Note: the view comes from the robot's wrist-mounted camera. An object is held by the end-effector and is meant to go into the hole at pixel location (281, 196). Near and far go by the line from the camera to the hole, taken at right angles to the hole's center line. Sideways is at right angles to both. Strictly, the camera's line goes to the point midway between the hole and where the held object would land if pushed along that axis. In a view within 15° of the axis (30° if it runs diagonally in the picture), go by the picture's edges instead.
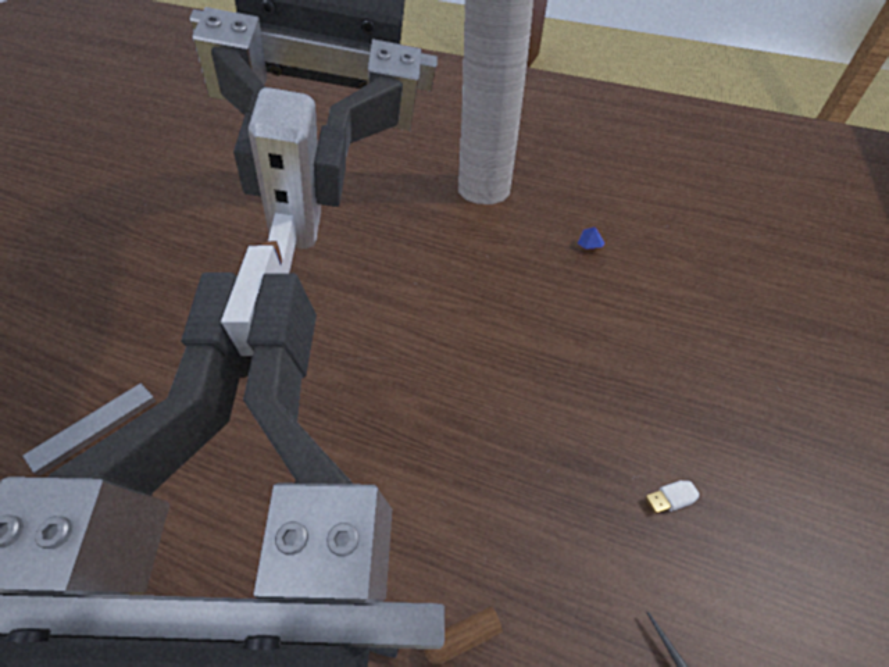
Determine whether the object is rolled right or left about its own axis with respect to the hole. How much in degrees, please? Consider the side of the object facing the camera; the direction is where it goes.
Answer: Unclear from this view: somewhere between 27° left and 1° right. I'd look again from closer, or from another side.
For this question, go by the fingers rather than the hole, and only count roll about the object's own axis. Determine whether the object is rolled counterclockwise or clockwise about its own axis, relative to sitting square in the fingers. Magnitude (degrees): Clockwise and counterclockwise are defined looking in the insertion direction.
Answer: Unclear from this view: somewhere between 4° clockwise and 24° counterclockwise. A closer look or another angle would help.
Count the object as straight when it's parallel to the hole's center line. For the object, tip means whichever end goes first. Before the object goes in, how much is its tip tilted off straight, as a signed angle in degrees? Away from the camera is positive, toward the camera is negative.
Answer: +9°
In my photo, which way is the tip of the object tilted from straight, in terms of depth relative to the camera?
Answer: Away from the camera
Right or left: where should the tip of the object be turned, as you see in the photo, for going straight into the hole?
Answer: left
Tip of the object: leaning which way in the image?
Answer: Right
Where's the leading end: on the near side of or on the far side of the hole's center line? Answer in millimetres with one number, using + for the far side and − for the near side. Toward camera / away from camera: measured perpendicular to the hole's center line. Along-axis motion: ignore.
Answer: -15.9
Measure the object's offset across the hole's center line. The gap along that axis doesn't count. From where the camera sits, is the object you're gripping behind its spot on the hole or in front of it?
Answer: In front
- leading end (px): (275, 243)
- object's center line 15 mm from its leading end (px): (260, 289)
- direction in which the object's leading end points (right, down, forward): [0.01, -0.79, 0.61]
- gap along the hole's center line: 28.2 mm
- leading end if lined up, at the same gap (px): (262, 276)
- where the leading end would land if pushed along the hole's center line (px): (294, 160)
